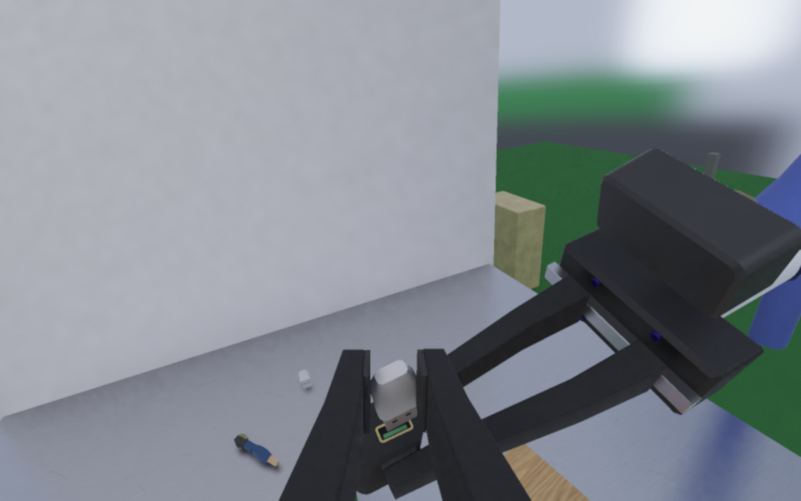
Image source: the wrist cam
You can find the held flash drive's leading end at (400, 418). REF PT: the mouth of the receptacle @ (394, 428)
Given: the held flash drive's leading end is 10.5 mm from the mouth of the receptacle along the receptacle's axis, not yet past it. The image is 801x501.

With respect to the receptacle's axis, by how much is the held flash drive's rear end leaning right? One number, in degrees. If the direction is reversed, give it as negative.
-6
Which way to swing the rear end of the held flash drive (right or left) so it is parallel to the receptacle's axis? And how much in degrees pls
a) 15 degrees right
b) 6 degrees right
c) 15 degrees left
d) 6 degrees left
b
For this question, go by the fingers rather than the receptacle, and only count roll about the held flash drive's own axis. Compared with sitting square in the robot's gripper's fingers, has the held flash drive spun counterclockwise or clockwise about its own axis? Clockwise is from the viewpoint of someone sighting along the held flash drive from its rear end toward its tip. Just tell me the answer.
counterclockwise
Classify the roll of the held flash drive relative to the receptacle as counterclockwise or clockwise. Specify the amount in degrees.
0 degrees
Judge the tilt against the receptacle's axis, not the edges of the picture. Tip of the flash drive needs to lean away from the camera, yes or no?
No
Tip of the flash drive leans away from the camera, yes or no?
Yes
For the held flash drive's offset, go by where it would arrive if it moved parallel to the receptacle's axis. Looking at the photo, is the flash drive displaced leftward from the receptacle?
No
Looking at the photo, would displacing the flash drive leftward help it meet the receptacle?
Yes
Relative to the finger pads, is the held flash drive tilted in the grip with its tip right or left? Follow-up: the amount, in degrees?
right, 7 degrees
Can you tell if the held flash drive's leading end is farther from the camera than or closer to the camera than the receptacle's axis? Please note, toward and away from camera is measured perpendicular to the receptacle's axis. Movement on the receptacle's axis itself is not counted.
closer
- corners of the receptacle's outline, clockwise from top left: (377, 429), (406, 415), (411, 427), (382, 441)
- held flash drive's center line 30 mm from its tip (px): (392, 380)
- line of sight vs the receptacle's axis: 23 degrees
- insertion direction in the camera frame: [-0.04, 0.73, 0.68]
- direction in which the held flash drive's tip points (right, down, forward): [0.08, 0.70, 0.71]
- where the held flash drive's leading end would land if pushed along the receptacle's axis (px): (399, 430)
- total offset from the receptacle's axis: 0.0020 m
